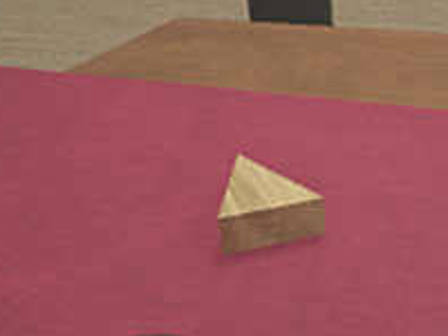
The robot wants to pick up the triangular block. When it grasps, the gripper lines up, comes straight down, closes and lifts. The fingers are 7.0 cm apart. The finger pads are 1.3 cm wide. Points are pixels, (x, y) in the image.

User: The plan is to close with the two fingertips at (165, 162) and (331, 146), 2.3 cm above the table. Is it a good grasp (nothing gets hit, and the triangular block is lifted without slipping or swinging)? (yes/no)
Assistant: no
